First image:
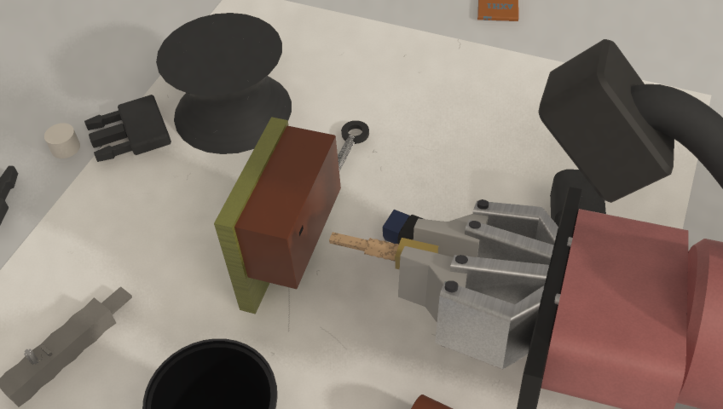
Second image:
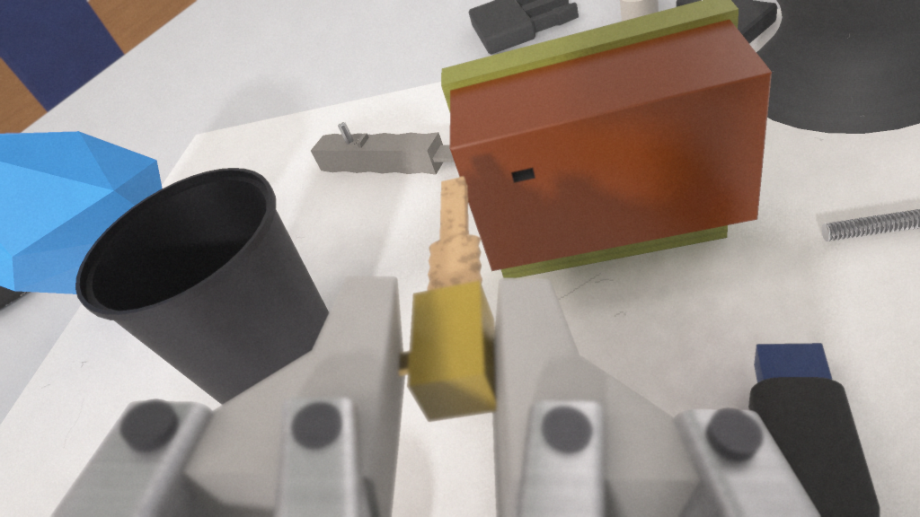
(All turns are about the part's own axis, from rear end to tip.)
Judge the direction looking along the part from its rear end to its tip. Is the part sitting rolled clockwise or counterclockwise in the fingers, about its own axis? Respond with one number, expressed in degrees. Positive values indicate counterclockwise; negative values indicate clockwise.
+16

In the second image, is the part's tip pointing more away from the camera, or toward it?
Away
